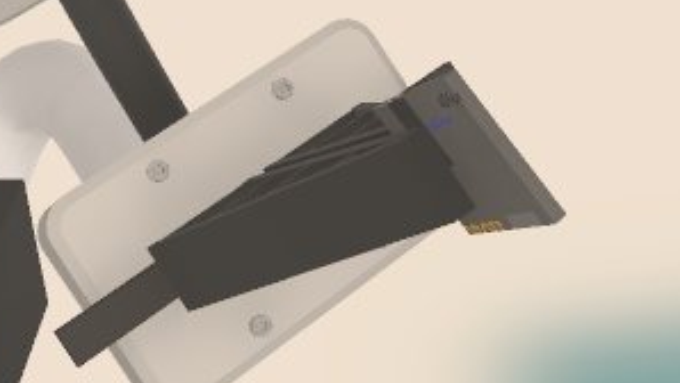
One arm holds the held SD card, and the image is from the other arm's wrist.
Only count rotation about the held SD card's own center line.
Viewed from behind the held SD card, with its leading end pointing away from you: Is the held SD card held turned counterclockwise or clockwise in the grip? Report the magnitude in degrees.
clockwise, 4°
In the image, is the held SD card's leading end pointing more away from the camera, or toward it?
toward
